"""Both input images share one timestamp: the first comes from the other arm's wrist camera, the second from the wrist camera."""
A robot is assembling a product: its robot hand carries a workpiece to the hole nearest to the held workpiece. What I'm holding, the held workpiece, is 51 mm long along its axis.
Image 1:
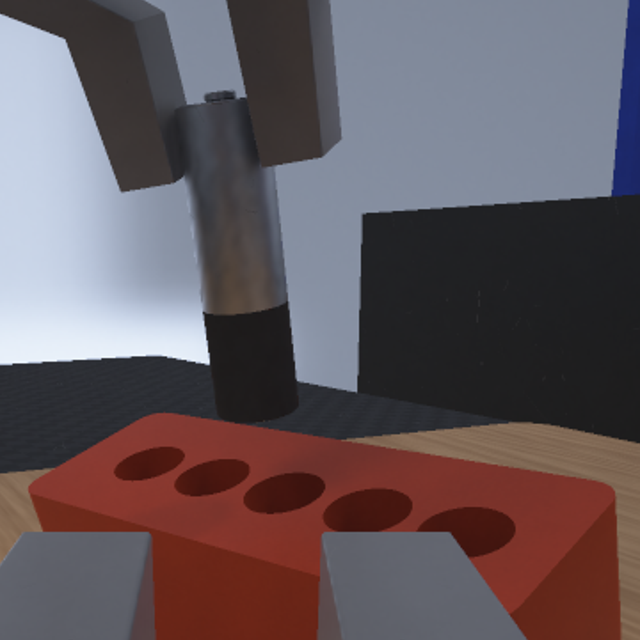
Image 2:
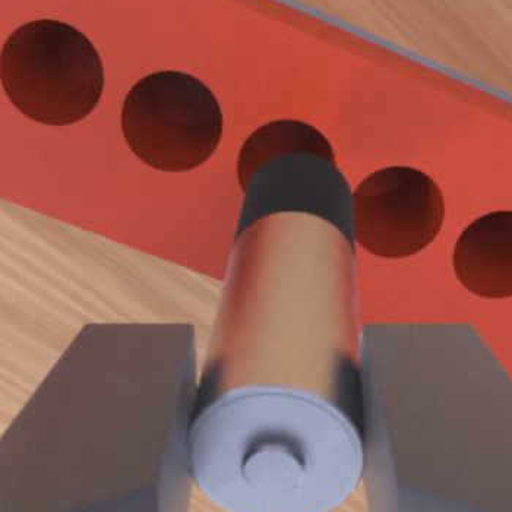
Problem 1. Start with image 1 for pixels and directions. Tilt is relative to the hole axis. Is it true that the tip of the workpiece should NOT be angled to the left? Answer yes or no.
yes

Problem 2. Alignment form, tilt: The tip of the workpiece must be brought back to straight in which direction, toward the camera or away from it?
The tip must be brought back 4° away from the camera.

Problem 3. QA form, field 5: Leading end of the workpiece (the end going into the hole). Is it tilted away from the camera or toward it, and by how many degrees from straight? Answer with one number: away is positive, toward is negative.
-4°

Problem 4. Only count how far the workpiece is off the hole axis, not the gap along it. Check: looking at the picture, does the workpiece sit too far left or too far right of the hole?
Too far left

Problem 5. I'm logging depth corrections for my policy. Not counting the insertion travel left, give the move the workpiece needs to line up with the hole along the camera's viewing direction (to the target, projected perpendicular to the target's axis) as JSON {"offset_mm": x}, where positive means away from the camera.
{"offset_mm": -1}

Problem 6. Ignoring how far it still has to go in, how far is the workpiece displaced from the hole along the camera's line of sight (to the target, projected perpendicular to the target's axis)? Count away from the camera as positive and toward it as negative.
+1 mm
